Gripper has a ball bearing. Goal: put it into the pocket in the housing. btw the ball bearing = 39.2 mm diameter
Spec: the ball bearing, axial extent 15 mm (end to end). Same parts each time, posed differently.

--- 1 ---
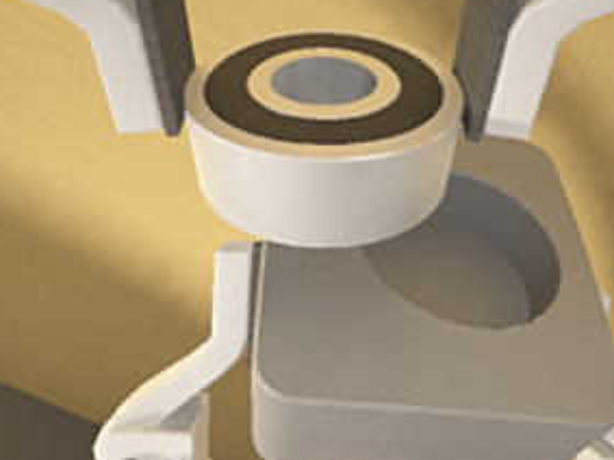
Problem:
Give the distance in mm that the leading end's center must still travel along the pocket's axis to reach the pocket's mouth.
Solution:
13.5 mm

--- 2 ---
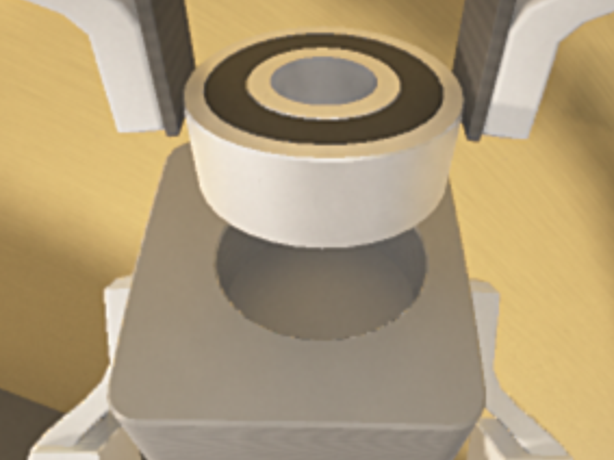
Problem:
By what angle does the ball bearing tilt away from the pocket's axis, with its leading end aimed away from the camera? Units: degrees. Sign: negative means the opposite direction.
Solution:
0
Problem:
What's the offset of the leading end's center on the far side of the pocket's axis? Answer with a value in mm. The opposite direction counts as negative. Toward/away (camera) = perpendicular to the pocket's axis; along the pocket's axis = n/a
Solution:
0.0
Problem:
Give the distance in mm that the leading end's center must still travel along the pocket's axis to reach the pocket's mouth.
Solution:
21.9 mm

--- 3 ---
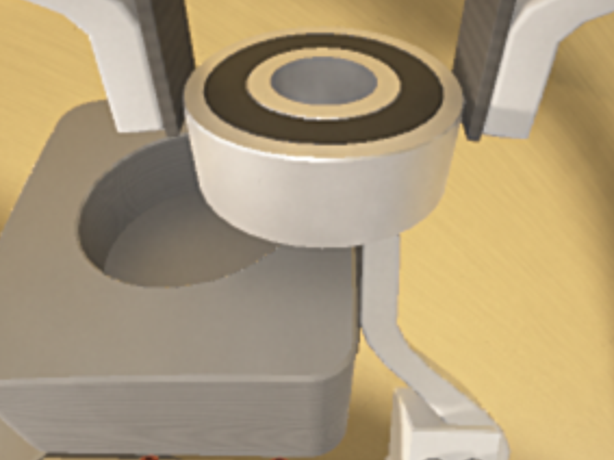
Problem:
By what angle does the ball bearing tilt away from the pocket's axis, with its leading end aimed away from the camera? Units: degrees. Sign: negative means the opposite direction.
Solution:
0
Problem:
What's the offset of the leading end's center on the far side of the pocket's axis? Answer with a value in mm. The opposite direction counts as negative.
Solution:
-3.3
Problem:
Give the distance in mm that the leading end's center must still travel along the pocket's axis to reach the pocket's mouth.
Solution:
7.1 mm

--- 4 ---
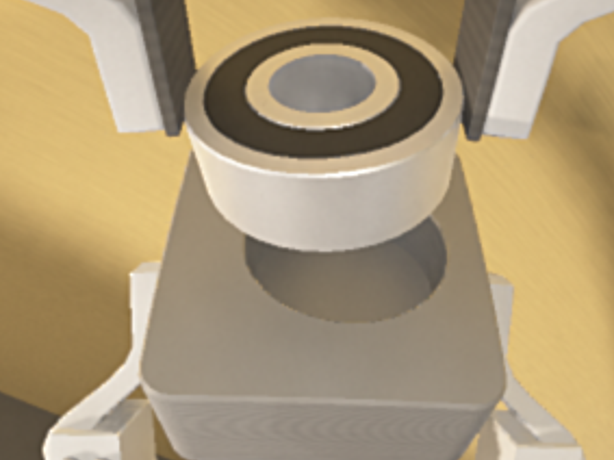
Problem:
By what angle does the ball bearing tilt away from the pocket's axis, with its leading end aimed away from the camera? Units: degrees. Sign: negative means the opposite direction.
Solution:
7
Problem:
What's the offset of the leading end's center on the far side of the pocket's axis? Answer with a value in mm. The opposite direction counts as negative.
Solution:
-4.1
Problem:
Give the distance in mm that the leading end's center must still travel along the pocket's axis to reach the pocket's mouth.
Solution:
23.4 mm

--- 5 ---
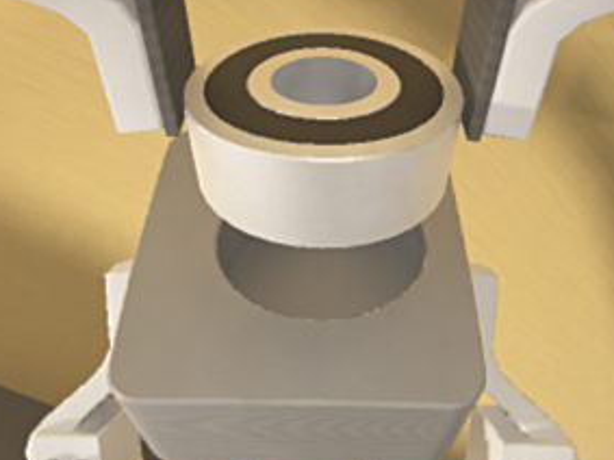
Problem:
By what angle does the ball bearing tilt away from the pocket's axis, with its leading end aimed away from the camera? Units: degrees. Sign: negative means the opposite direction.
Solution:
0
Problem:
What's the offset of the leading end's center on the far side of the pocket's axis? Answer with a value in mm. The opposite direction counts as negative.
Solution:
-3.1
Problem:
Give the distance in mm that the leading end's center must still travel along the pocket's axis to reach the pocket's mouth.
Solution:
20.4 mm

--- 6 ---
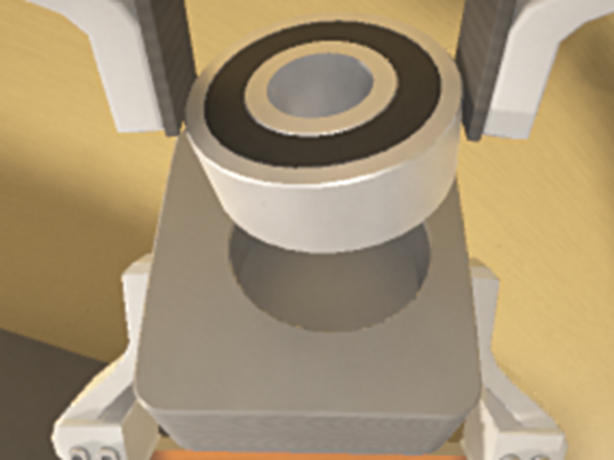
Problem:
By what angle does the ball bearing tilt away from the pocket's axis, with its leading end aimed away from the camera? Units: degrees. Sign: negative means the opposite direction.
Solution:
2
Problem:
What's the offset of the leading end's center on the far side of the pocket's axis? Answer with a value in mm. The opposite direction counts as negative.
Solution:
0.2
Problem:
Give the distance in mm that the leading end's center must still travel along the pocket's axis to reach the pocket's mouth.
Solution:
25.0 mm

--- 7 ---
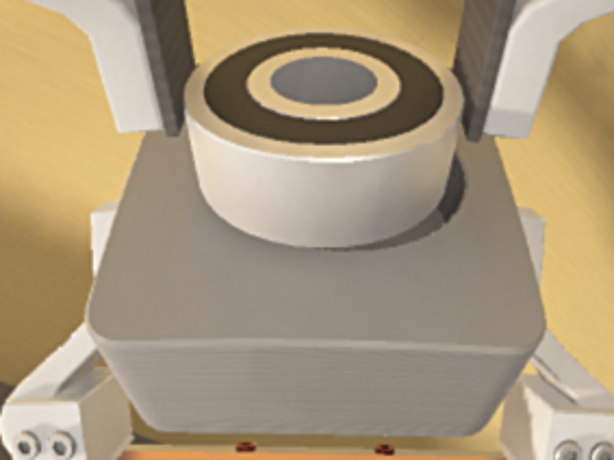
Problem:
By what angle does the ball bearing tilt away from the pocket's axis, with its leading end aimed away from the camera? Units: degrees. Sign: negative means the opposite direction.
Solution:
0
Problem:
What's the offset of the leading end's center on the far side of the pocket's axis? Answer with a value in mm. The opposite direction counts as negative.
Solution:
-1.9
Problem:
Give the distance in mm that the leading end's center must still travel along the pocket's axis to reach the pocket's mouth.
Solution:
1.6 mm

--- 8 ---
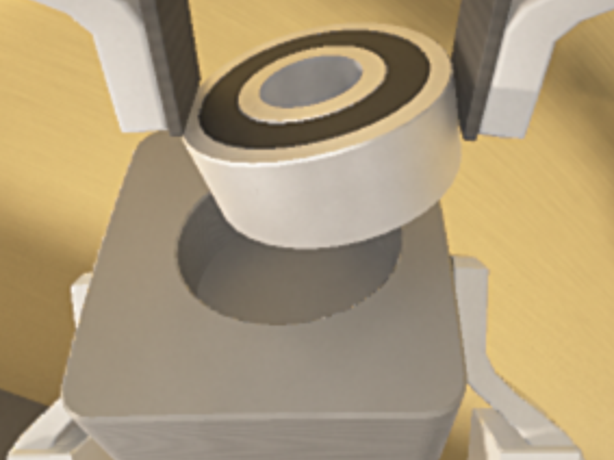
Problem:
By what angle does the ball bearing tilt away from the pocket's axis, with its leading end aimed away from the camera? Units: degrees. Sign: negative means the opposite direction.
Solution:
-1
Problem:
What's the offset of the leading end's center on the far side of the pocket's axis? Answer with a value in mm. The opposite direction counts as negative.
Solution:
1.5
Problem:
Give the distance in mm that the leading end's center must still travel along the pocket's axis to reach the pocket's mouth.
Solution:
14.1 mm
